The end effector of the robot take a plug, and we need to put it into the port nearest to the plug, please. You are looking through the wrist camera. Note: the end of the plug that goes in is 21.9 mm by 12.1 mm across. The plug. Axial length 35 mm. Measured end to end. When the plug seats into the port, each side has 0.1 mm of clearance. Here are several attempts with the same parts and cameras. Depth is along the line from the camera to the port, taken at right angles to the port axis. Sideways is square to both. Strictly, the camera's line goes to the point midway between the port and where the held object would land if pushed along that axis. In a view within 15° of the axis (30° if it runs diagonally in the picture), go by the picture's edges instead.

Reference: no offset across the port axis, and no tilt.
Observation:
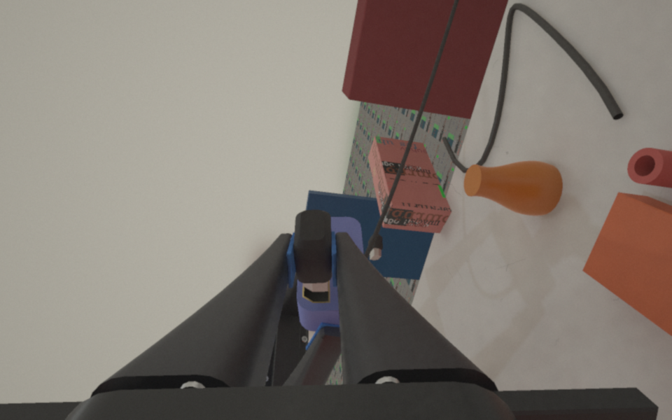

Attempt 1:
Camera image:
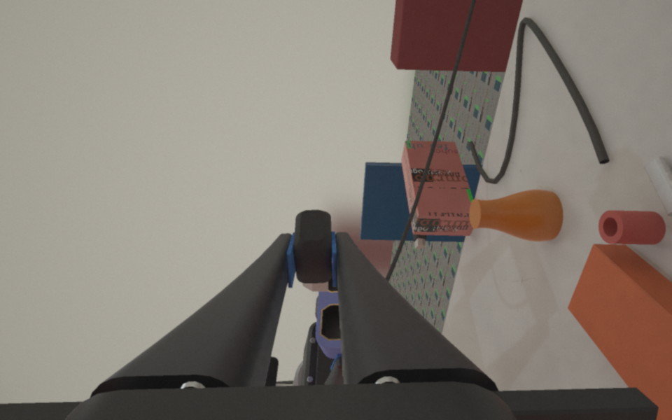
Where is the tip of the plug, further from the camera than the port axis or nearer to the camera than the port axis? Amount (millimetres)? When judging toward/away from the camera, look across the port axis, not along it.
3.6 mm nearer
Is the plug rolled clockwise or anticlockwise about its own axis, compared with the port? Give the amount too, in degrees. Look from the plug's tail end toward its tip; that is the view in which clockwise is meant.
3.5° anticlockwise
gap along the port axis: 64.2 mm

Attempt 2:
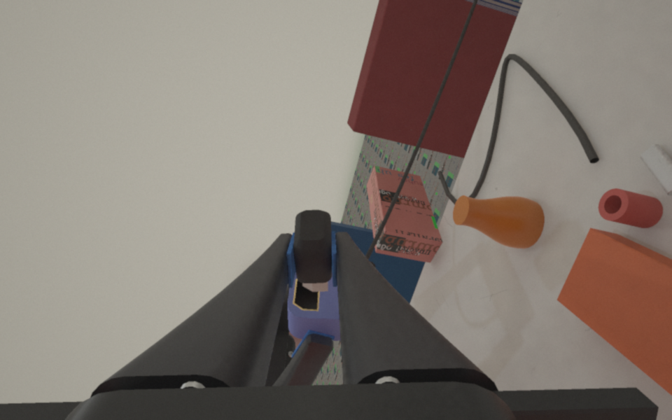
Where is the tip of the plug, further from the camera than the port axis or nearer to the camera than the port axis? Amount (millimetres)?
5.3 mm nearer
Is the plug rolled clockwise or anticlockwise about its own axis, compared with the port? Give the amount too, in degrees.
2.9° anticlockwise
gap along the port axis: 22.3 mm

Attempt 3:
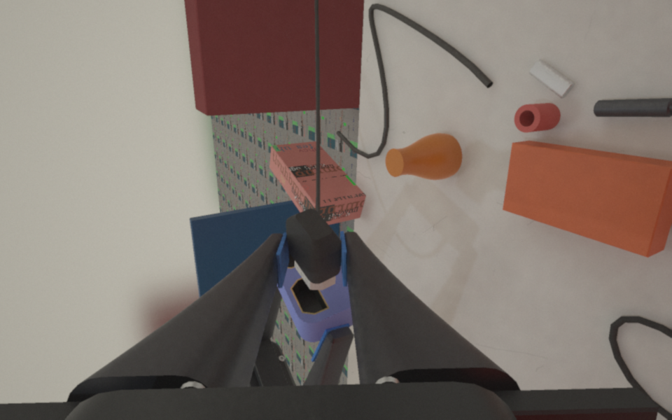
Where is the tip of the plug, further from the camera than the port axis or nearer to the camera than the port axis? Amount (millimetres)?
0.4 mm further
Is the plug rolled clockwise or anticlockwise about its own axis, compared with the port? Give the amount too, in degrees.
6.3° anticlockwise
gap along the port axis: 18.7 mm

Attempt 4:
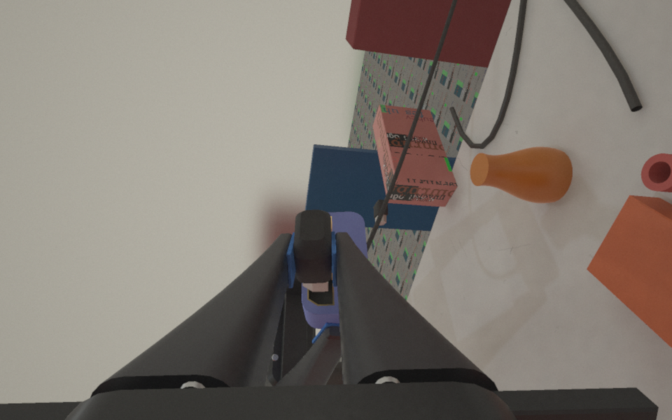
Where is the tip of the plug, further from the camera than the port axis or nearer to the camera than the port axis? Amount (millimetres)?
0.7 mm further
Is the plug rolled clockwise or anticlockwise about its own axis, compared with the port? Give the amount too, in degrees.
0.0°
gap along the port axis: 11.9 mm

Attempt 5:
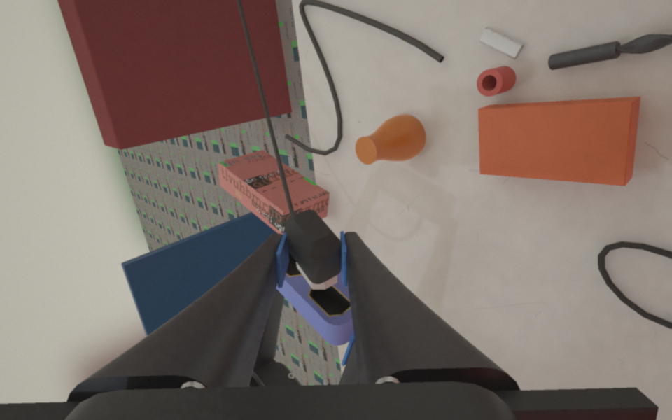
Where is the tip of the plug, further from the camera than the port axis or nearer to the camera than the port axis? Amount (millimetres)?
8.0 mm further
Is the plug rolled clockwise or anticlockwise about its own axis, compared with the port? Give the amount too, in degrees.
9.2° clockwise
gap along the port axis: 11.0 mm

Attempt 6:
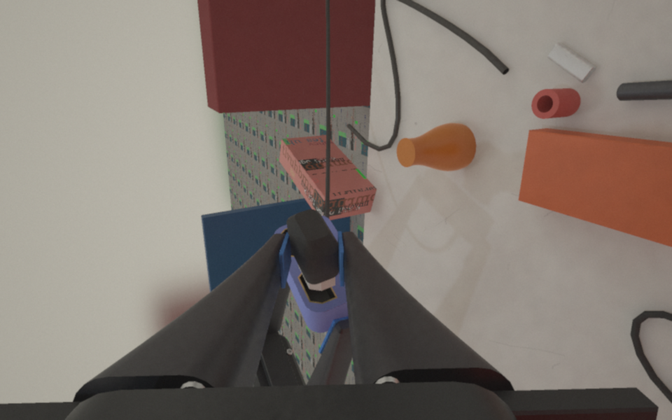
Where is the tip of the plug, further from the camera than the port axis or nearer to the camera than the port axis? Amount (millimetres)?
0.0 mm
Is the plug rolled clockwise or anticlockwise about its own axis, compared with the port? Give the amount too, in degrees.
0.0°
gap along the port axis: 10.2 mm

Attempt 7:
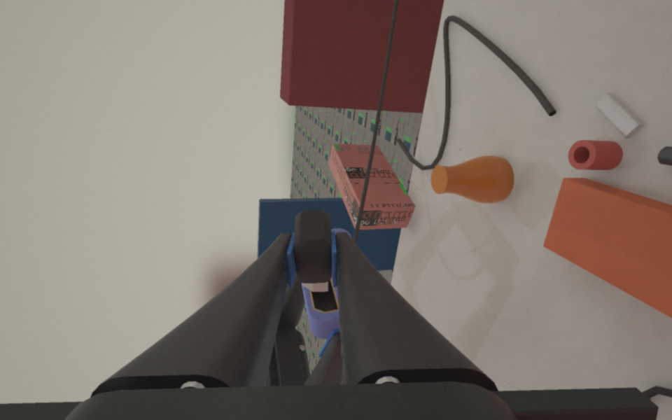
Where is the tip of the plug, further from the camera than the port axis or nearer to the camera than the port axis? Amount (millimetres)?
4.9 mm nearer
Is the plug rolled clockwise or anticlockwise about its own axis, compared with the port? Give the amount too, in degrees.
11.2° clockwise
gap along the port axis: 27.2 mm
